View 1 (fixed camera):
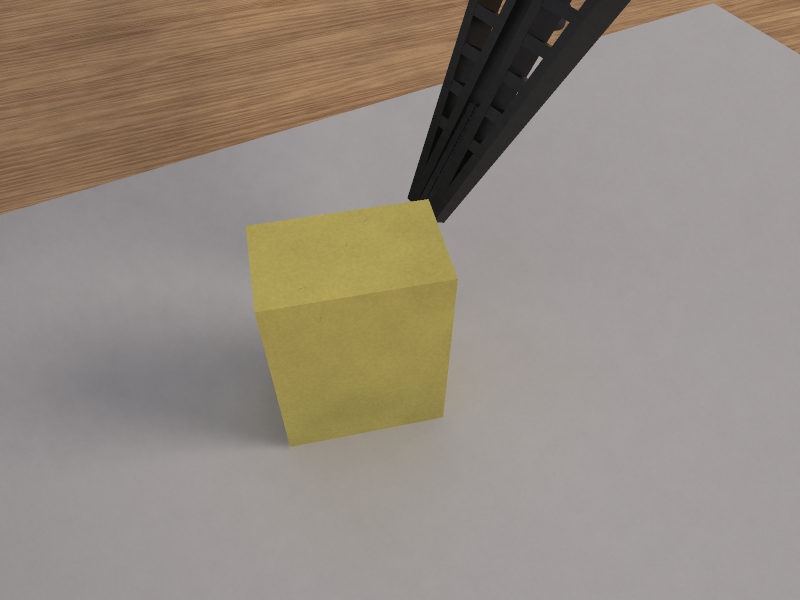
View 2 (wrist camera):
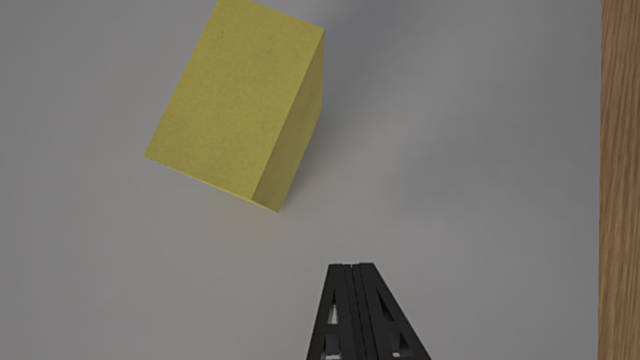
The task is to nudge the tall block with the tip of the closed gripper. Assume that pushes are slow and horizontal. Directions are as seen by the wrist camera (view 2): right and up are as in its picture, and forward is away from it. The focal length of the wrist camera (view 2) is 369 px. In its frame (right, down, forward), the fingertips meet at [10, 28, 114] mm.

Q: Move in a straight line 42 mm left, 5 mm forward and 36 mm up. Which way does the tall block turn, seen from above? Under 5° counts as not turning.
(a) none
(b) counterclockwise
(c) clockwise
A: c
